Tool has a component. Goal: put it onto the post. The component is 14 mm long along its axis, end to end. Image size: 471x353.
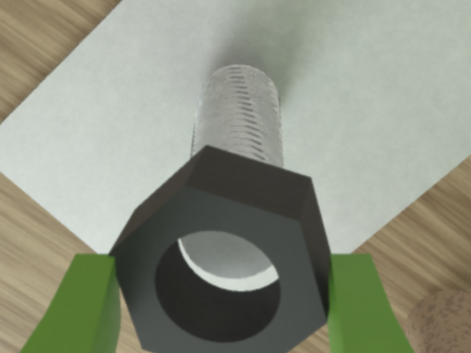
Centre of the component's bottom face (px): (235, 239)
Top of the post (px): (233, 234)
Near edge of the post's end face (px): (235, 189)
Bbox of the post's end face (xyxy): [183, 189, 283, 278]
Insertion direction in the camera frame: [0.00, -0.45, 0.90]
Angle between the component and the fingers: 9 degrees
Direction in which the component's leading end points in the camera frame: [0.16, -0.43, 0.89]
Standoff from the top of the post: 3.5 mm
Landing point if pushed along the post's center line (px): (236, 228)
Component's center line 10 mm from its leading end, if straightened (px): (234, 275)
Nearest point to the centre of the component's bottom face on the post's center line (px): (233, 246)
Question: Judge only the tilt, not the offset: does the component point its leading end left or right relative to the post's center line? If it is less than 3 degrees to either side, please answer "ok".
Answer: Right
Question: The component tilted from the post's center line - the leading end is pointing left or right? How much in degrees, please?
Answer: Right, 9 degrees
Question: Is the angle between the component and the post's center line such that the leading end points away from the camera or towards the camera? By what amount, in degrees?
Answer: 0 degrees
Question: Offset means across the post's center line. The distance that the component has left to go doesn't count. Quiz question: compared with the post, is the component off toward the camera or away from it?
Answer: Toward it
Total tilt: 9 degrees
